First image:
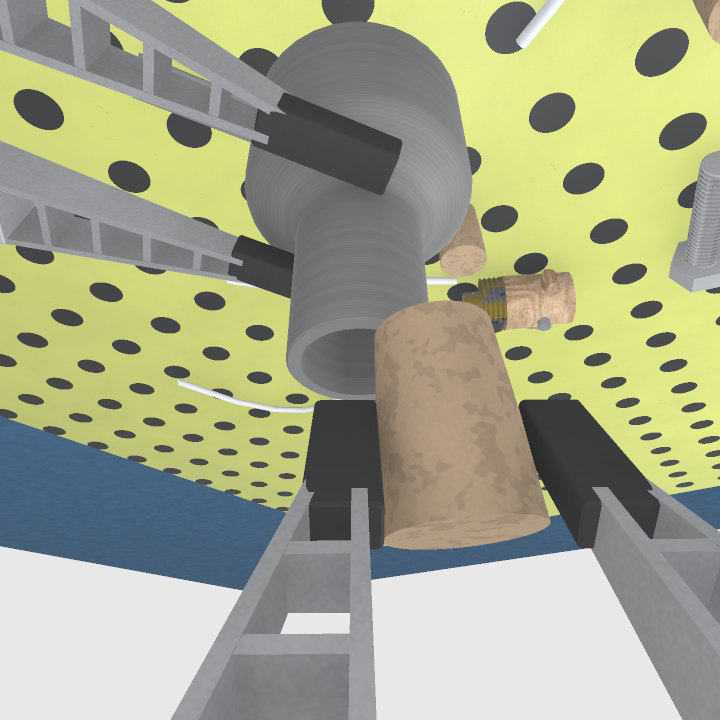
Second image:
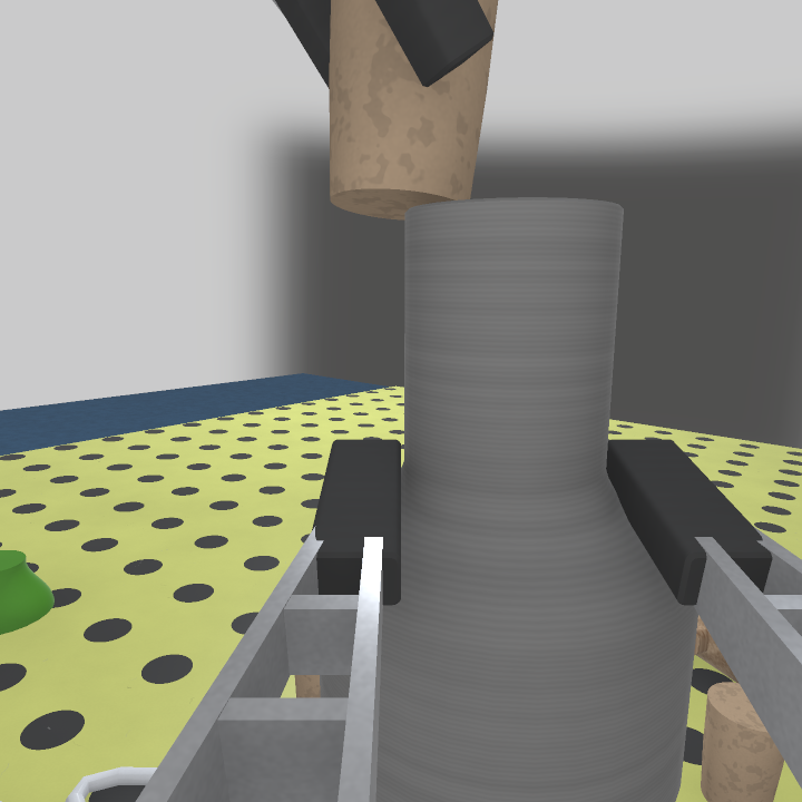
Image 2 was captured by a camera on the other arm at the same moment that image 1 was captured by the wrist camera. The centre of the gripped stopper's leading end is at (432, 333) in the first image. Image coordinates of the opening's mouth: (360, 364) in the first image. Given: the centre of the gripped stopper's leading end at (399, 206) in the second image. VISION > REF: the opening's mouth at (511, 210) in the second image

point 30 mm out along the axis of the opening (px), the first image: (361, 499)
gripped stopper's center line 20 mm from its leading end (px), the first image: (448, 430)
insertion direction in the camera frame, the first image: [-0.01, -0.83, 0.56]
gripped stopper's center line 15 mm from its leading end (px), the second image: (406, 111)
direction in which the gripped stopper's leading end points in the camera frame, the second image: [-0.08, 0.99, 0.10]
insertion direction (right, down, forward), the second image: [0.00, 0.98, 0.20]
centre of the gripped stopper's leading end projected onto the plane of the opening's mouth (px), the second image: (399, 216)
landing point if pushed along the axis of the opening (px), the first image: (431, 327)
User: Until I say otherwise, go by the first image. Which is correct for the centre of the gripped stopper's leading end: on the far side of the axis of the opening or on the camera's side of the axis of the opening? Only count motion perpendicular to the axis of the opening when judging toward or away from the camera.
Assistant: camera's side
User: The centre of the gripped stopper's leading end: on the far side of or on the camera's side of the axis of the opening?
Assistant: camera's side
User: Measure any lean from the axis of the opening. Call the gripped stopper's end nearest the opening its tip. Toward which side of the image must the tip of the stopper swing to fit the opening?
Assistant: Right
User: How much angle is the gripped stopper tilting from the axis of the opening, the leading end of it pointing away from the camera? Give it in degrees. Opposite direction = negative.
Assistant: -6
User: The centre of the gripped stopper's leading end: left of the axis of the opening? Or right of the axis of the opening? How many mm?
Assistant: 15 mm right
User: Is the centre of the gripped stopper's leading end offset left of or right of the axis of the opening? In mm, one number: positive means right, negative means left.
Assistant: 15
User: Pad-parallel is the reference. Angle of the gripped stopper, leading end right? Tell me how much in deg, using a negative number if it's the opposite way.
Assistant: -4
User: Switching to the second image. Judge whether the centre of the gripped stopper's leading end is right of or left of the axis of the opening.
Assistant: left
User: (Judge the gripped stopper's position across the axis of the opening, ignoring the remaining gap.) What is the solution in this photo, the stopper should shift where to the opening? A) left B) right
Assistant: B
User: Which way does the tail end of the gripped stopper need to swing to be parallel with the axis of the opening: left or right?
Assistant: left
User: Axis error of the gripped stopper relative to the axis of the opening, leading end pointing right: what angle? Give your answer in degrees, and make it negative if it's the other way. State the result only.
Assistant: -4
